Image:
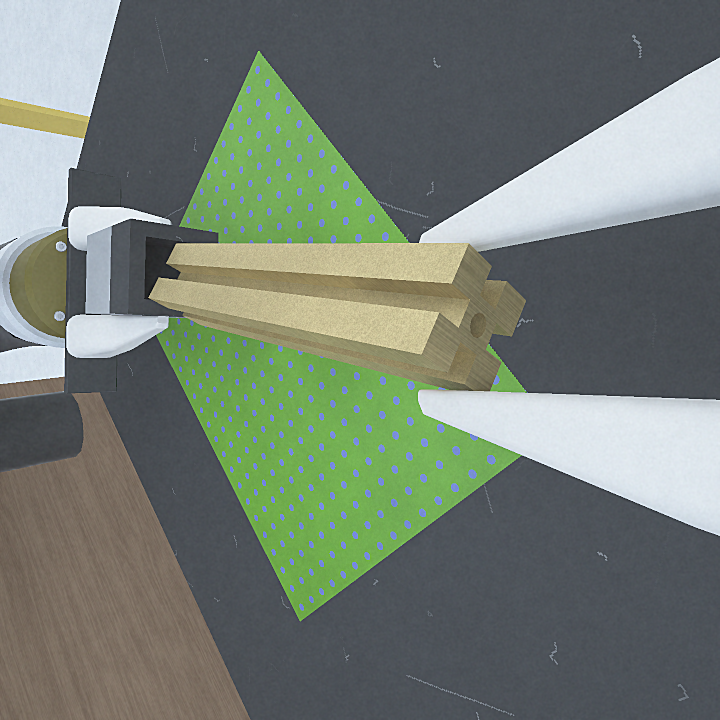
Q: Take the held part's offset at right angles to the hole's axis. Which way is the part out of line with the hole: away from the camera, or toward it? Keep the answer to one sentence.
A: It is out of line toward the camera.
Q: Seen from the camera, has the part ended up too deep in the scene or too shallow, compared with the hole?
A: Too shallow
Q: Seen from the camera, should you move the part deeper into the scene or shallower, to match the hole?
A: Deeper
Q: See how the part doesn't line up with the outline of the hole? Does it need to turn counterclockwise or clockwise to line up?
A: counterclockwise
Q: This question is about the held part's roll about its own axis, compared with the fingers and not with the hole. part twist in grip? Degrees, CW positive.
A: +23°
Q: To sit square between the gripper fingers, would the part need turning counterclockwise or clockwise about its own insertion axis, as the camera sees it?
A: Counterclockwise
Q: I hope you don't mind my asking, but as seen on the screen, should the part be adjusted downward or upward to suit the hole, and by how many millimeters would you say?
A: Upward, 5 mm
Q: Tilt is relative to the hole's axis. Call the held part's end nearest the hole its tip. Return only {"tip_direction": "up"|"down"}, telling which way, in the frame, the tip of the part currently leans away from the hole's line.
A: {"tip_direction": "up"}
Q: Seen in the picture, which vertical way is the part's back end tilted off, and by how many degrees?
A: Down, 5°
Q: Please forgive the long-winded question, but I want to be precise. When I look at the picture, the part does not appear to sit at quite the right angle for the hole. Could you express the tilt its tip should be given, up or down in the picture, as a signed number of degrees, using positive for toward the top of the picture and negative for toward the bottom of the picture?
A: -5°
